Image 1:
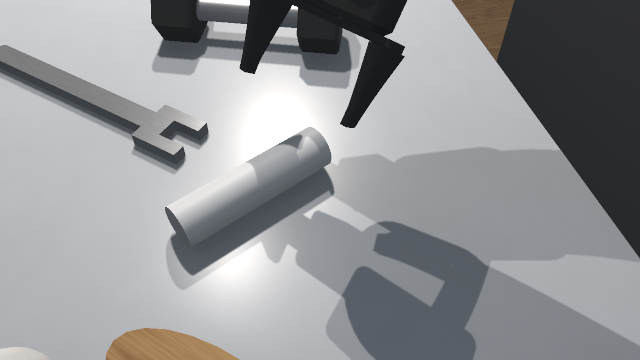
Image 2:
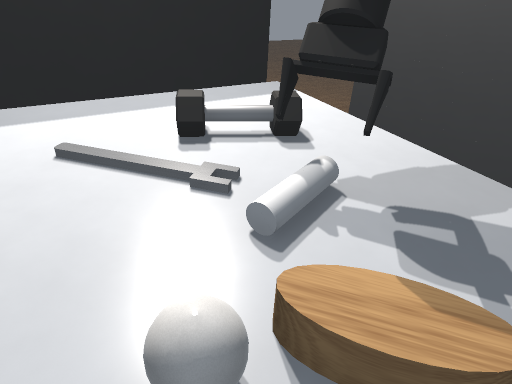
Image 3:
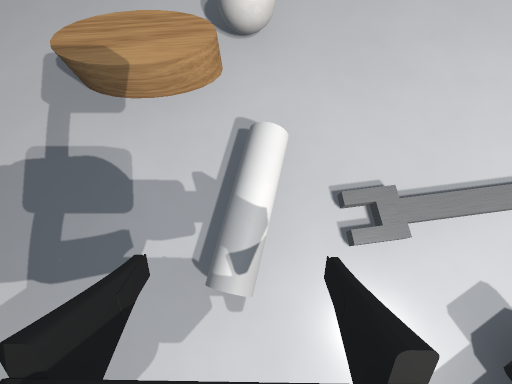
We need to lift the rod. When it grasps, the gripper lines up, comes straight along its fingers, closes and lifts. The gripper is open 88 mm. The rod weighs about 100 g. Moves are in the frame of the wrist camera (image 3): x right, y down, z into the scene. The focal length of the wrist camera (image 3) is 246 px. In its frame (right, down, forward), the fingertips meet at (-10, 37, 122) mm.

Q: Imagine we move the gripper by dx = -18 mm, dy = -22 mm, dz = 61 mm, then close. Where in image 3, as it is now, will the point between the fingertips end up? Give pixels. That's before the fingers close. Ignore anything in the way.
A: (218, 211)

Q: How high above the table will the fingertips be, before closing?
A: 23 mm

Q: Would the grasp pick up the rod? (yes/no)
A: yes

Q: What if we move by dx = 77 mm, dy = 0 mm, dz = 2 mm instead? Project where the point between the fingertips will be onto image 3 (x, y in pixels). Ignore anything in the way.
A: (388, 264)

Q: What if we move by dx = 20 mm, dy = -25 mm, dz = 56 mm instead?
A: (269, 207)

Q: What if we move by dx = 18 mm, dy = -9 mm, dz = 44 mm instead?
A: (267, 232)

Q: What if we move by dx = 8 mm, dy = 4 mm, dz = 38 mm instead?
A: (253, 254)
